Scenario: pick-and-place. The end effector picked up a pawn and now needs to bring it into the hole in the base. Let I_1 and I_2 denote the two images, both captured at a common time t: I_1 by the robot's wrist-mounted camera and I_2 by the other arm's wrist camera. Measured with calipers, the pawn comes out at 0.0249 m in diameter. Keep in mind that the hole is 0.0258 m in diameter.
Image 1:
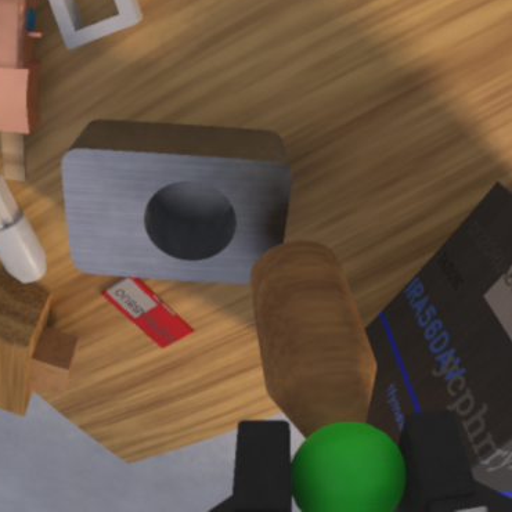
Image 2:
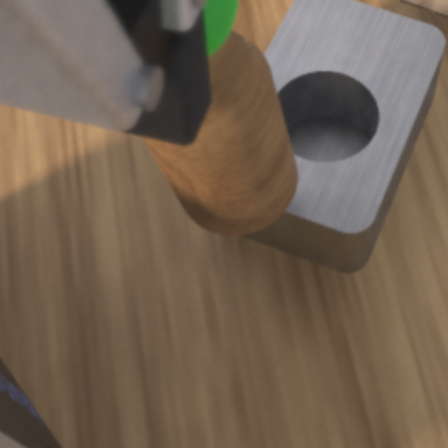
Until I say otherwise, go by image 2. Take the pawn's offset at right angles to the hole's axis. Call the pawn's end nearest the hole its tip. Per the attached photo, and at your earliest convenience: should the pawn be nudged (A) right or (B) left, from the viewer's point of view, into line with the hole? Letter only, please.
A
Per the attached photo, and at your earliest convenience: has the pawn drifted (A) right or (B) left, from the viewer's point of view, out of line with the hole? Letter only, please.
B
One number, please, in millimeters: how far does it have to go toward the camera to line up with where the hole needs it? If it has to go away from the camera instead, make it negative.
-23 mm
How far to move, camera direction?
23 mm away from the camera.
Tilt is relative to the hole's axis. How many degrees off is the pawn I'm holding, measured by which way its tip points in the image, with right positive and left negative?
6°
